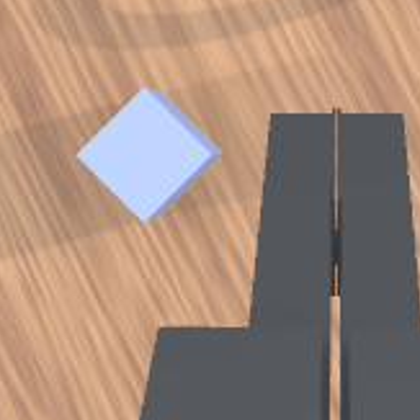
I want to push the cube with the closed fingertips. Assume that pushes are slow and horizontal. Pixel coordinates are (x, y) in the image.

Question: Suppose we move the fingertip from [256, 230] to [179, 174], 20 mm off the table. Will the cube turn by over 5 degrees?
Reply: No.
